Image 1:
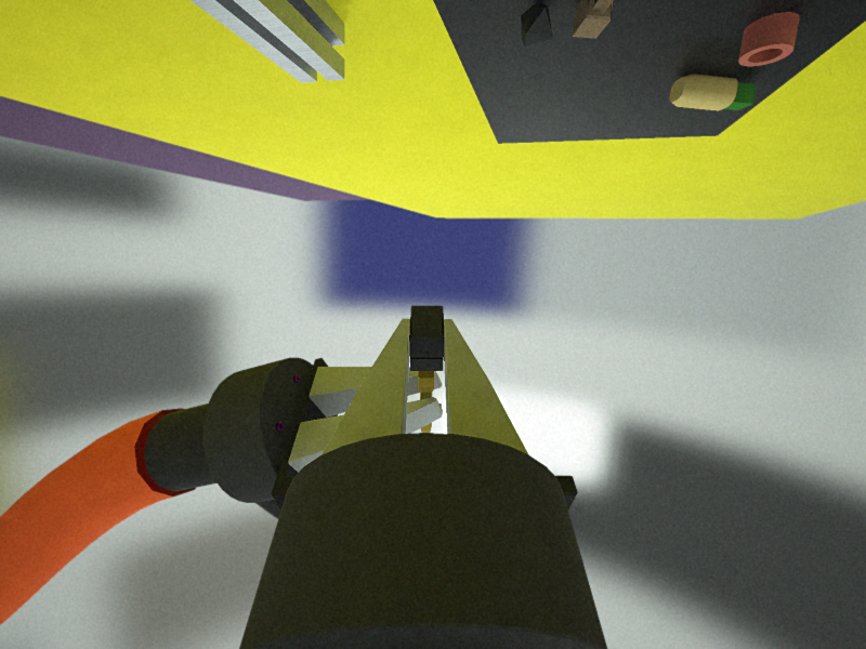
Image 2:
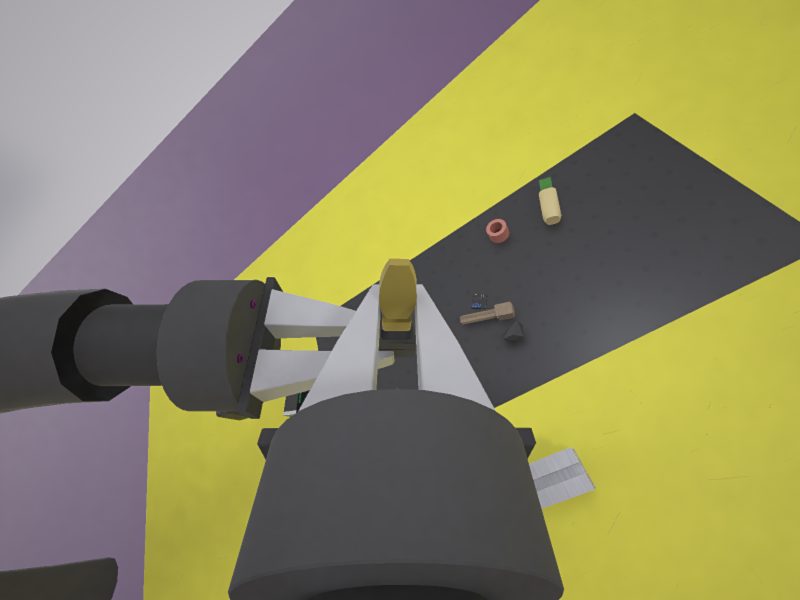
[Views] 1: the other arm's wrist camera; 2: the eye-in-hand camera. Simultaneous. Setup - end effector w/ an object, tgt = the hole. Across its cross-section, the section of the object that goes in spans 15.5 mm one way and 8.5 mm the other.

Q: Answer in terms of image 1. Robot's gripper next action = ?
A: It's lined up and straight, so push it straight in.
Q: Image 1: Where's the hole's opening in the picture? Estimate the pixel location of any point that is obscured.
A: (426, 354)
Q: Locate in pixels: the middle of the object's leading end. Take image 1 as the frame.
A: (426, 367)
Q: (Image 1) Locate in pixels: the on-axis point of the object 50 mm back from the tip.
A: (426, 422)
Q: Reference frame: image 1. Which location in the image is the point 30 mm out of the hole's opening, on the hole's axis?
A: (426, 392)
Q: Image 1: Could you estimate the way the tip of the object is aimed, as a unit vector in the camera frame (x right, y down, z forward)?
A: [0.02, -0.75, -0.66]
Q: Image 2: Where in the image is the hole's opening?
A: (396, 330)
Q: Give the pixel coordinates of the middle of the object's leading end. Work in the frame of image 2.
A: (396, 324)
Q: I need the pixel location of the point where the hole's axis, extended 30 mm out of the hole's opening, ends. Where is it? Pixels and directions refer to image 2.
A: (397, 305)
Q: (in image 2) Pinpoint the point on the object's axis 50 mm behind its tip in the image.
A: (398, 273)
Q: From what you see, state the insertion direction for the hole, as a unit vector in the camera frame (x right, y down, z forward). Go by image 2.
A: [-0.03, 0.50, 0.87]
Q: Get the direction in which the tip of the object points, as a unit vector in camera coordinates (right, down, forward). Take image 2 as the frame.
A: [-0.03, 0.50, 0.87]
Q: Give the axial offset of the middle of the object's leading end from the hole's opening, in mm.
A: 9.4 mm
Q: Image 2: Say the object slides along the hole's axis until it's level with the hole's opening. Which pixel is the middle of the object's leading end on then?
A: (396, 331)
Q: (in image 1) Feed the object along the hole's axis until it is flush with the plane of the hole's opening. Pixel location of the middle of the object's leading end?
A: (426, 354)
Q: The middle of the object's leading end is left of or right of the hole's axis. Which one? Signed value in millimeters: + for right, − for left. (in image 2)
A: 0.0
